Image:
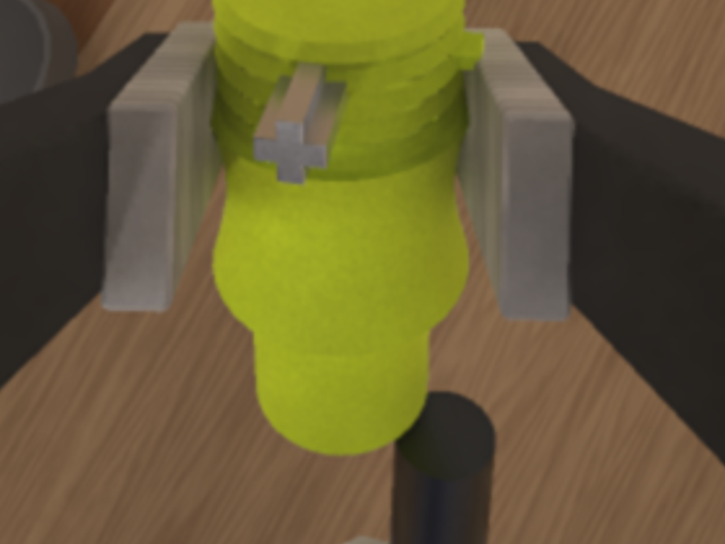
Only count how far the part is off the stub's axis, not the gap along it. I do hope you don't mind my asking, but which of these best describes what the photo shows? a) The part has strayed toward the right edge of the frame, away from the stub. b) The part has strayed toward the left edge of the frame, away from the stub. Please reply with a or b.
b

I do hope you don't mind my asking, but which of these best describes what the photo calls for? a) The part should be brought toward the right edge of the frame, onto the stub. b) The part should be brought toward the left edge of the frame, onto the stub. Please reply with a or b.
a

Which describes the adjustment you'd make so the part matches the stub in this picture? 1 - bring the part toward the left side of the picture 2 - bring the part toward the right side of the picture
2

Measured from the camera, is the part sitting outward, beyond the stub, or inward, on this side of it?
Outward

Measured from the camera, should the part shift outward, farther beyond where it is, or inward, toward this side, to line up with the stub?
Inward
